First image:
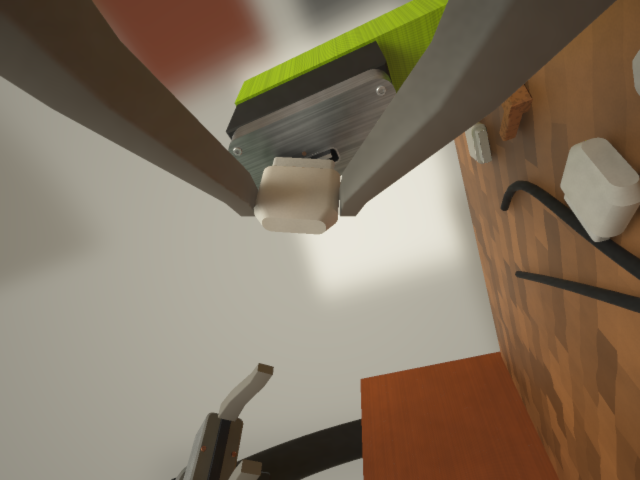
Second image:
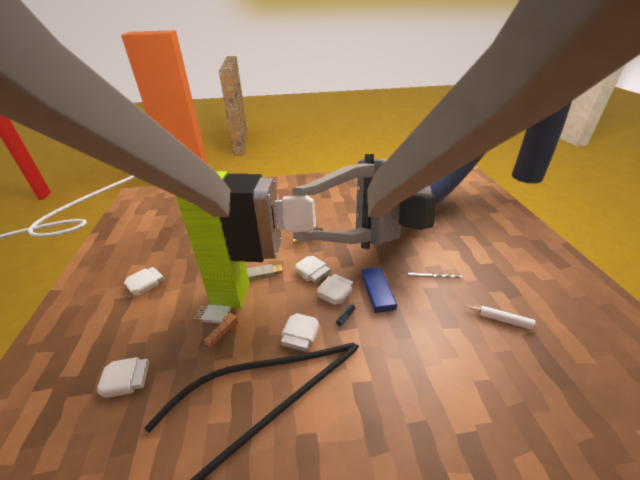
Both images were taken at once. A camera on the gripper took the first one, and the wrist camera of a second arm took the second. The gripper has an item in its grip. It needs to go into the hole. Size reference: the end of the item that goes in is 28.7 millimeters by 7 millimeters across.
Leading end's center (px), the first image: (304, 163)
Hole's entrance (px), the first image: (309, 164)
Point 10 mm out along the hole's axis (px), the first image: (309, 175)
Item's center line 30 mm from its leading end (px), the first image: (296, 210)
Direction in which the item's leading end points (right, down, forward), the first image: [0.08, -0.80, 0.60]
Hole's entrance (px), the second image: (272, 217)
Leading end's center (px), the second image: (276, 215)
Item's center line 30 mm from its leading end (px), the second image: (305, 214)
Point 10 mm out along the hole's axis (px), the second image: (282, 218)
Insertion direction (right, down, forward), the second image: [-1.00, -0.04, 0.08]
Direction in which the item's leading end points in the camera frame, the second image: [-0.96, 0.01, 0.27]
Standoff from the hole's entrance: 3.5 mm
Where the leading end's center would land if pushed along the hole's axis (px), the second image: (273, 214)
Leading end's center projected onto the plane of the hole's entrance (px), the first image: (304, 160)
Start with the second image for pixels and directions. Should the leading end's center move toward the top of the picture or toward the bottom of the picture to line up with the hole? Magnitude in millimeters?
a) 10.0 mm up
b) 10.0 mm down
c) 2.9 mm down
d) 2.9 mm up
c
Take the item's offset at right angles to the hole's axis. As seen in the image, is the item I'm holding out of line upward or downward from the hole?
upward
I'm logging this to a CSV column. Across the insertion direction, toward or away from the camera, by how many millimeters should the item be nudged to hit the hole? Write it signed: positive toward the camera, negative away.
1.9
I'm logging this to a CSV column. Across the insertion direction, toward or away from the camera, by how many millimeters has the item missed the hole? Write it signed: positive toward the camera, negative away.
-1.9
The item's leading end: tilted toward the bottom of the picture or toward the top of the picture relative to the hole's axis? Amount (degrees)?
Down, 4 degrees
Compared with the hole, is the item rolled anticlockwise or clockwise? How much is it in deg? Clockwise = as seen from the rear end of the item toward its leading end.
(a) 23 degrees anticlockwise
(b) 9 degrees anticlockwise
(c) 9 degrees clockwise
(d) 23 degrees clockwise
d
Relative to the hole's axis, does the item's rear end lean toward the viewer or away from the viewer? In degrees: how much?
Toward, 11 degrees
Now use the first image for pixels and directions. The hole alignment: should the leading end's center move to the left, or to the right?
Right
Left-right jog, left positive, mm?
-2.6 mm
